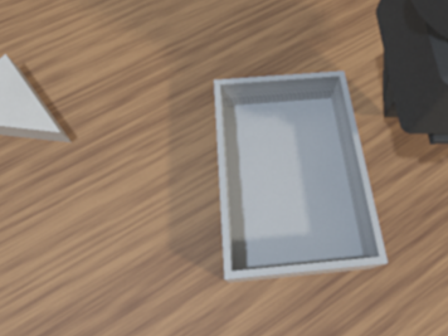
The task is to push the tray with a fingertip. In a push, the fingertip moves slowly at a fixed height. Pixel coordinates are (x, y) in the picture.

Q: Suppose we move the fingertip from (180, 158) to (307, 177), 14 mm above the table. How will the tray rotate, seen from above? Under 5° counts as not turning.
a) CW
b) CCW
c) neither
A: c
